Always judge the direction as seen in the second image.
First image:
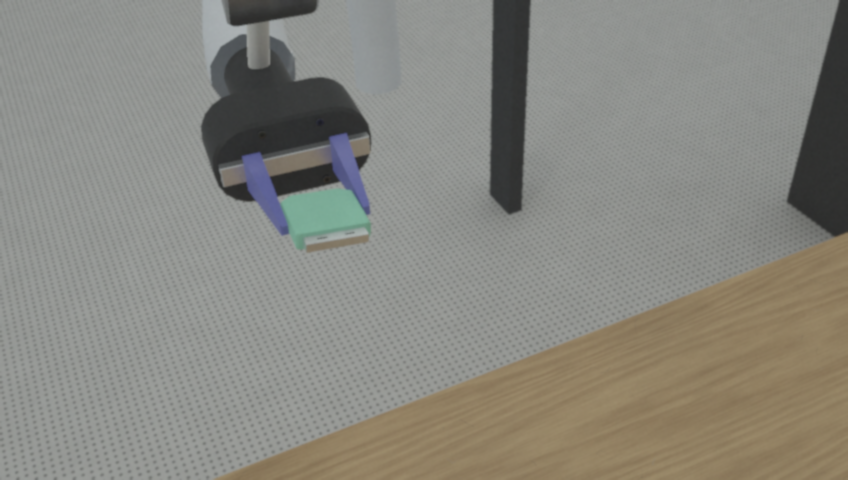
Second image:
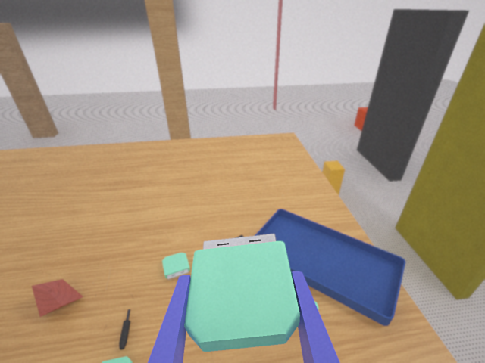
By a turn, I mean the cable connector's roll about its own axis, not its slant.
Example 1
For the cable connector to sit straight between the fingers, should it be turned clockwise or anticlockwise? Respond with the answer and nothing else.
clockwise
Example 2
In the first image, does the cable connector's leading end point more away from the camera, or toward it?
toward
